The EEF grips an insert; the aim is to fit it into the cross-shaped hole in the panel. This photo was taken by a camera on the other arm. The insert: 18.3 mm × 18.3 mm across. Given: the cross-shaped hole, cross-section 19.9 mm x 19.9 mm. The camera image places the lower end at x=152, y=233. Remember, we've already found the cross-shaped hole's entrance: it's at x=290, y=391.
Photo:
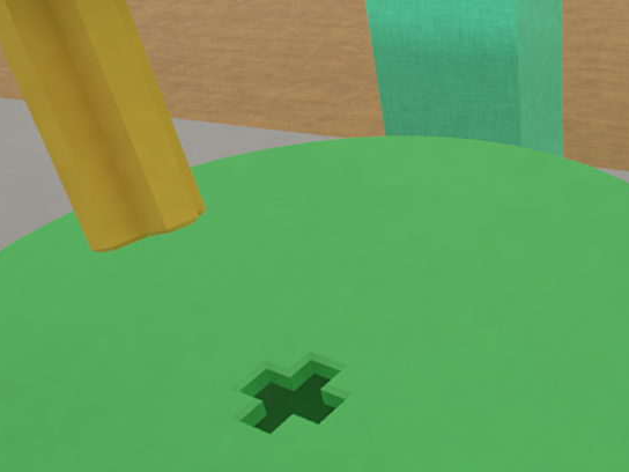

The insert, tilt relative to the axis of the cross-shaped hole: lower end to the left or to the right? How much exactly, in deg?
right, 3°
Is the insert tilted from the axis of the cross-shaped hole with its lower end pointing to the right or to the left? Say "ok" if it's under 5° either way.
ok
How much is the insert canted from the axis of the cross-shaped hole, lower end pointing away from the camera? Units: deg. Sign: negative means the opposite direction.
-20
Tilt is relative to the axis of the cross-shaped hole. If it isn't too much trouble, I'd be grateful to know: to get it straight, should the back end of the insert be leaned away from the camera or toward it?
Toward
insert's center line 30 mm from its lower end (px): x=68, y=30
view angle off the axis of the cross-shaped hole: 53°
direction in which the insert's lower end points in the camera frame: [0.28, 0.88, 0.39]
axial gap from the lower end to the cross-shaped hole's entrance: 34.9 mm
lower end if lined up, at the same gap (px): x=241, y=220
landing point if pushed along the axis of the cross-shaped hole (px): x=214, y=402
